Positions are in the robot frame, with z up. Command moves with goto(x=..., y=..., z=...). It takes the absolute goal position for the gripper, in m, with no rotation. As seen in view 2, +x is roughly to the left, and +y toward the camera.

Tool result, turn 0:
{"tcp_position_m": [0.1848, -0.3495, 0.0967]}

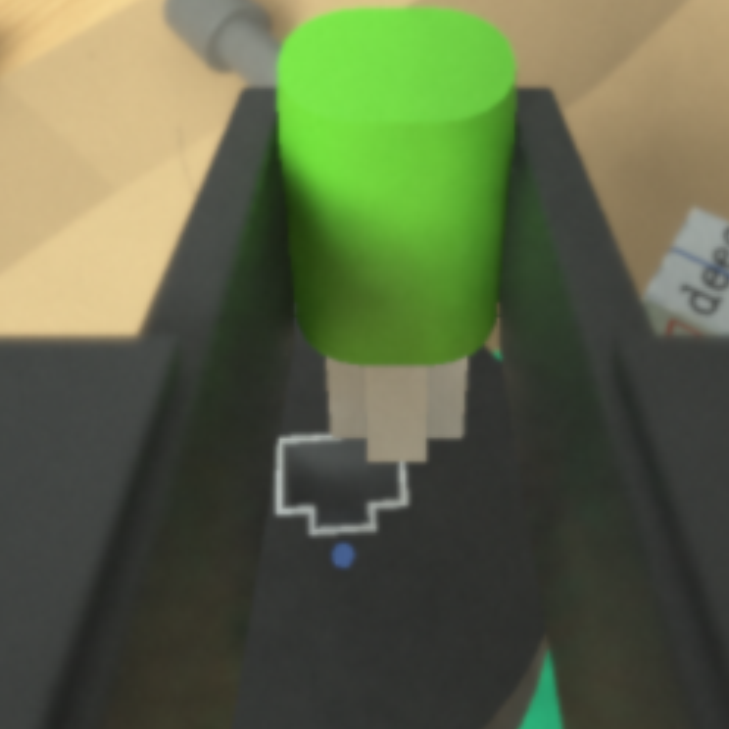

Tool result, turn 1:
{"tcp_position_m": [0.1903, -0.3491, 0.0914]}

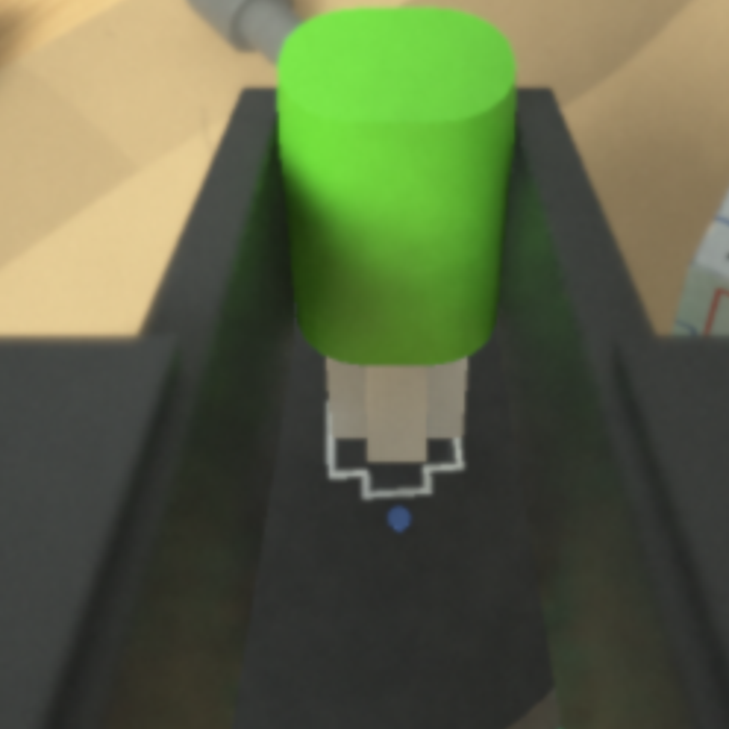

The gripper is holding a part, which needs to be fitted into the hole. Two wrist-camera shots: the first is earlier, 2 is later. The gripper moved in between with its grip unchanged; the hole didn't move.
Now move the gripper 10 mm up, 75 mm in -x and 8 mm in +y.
goto(x=0.1153, y=-0.3411, z=0.1014)
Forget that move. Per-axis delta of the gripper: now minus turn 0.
[0.0055, 0.0004, -0.0053]
